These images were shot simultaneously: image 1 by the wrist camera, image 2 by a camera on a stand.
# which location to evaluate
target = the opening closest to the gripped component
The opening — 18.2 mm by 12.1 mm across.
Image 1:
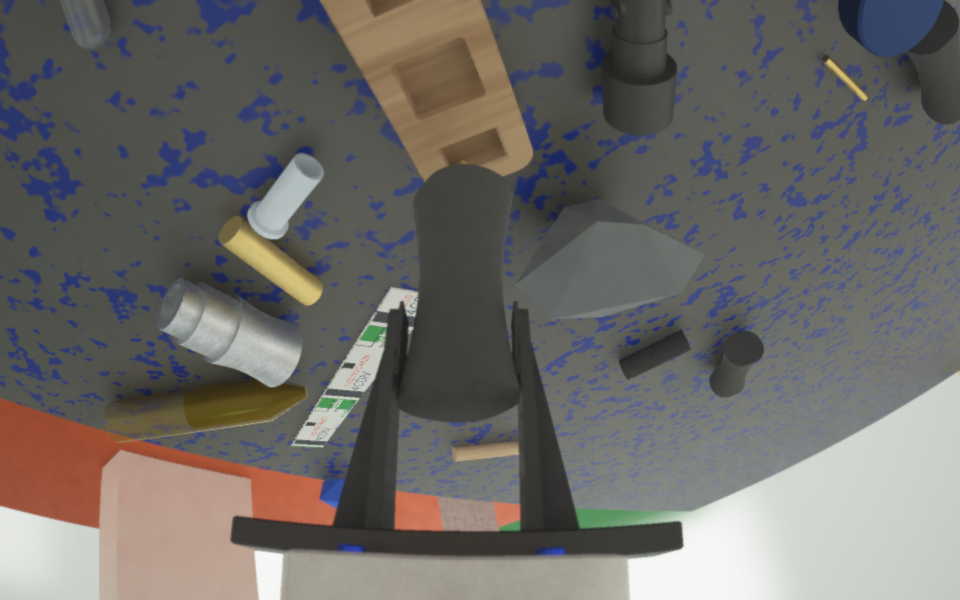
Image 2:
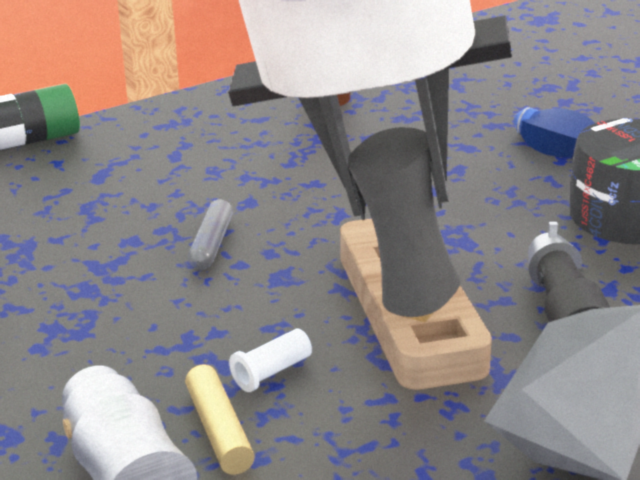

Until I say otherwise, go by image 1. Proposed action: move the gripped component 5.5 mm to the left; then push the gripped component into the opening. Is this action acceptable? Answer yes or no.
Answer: No. That move goes the wrong way. Tilt the gripped component's back end 12° to the right, pivoting on its leading end. Turn it 41° clockwise, as seen from its back end. Move the gripped component 5.5 mm to the right. Then push it straight in.
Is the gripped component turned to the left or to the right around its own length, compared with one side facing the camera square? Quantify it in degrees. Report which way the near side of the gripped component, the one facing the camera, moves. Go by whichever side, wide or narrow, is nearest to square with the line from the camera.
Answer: right, 29°
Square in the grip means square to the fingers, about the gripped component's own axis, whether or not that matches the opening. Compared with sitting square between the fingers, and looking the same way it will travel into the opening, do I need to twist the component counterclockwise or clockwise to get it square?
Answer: counterclockwise
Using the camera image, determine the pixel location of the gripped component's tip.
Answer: (462,181)
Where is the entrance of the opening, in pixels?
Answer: (473,154)
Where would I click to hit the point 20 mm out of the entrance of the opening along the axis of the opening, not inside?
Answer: (487,199)
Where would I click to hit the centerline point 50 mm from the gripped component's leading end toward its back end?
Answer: (458,336)
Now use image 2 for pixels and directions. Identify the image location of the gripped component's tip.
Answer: (425,307)
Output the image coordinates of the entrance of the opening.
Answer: (438,329)
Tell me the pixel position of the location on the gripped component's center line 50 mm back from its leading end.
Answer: (398,191)
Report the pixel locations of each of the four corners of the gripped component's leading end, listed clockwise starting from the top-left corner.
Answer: (425,292), (446,297), (425,322), (403,317)
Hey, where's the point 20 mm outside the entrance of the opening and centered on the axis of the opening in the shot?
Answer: (440,283)
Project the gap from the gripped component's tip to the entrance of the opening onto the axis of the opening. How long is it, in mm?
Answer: 10.3 mm
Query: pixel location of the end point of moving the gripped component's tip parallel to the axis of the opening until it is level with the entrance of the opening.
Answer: (424,330)
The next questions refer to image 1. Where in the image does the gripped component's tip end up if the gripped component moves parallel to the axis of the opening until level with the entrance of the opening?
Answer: (456,159)
